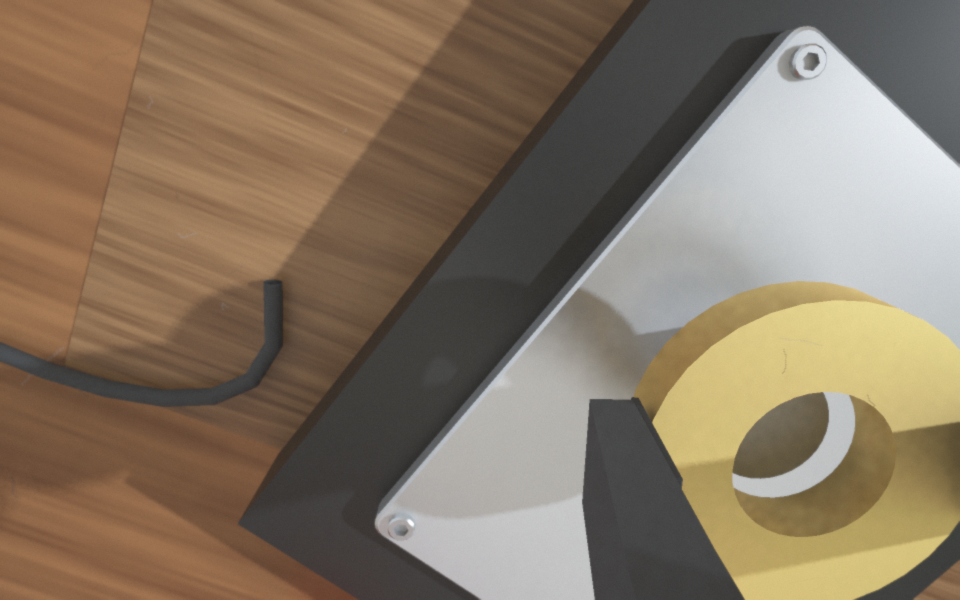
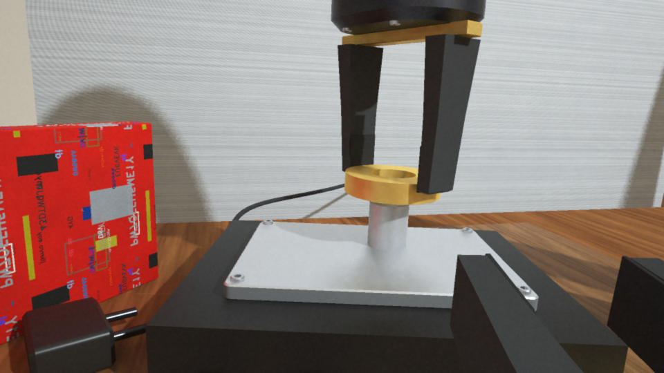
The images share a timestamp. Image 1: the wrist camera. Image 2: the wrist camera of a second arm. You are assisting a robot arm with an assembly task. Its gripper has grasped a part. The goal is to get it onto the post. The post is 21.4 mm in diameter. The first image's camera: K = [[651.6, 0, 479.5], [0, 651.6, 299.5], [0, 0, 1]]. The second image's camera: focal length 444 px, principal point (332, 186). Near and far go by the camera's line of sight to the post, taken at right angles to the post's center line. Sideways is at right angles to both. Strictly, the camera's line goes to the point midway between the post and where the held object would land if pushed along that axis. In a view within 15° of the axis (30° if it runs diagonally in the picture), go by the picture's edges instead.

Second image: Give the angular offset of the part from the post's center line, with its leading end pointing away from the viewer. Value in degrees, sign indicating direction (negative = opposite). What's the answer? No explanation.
+1
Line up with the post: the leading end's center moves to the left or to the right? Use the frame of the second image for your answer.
left
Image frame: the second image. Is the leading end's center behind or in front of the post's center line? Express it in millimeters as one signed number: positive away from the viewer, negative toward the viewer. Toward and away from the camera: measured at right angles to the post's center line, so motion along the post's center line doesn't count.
+1
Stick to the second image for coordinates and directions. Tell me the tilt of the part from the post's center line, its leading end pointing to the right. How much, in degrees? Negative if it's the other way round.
-1
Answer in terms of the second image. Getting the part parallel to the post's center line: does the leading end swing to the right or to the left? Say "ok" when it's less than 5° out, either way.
ok
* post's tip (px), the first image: (766, 423)
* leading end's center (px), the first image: (780, 432)
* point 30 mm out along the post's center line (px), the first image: (865, 533)
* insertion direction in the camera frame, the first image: [0.00, -0.28, 0.96]
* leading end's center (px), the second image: (391, 192)
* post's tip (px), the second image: (389, 202)
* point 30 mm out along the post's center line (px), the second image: (393, 147)
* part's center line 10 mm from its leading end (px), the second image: (393, 174)
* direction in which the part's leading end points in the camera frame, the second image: [-0.05, 0.97, 0.22]
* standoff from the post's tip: 5 mm
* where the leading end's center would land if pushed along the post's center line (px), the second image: (390, 202)
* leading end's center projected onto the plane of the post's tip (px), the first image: (767, 417)
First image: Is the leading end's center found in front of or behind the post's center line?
in front
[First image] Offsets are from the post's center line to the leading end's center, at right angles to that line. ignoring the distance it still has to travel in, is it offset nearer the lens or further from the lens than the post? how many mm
nearer the lens, 1 mm
